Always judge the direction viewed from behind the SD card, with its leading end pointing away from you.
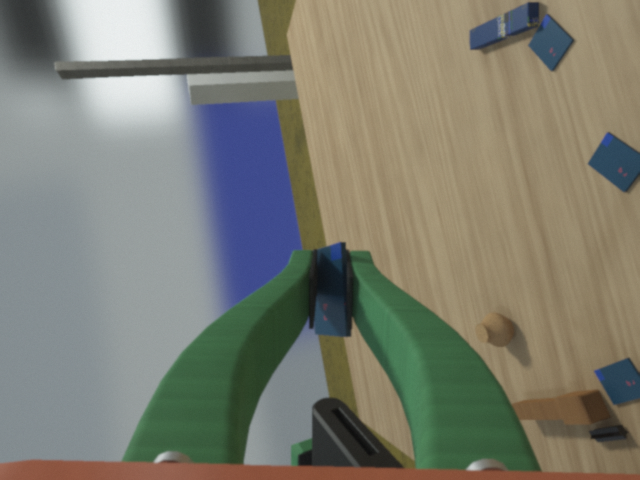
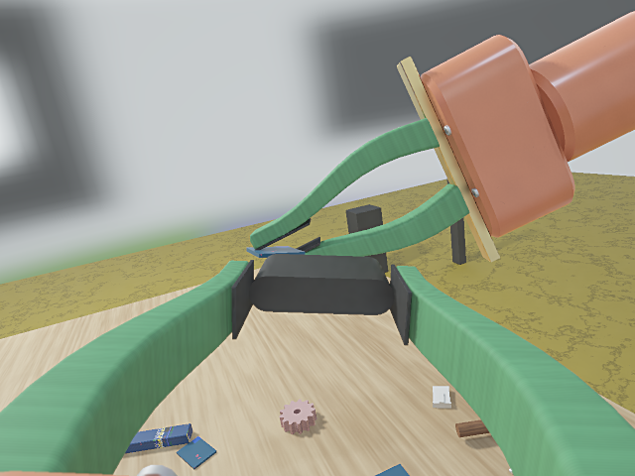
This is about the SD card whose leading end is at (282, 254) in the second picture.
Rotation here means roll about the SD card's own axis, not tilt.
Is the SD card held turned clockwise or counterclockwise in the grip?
Counterclockwise
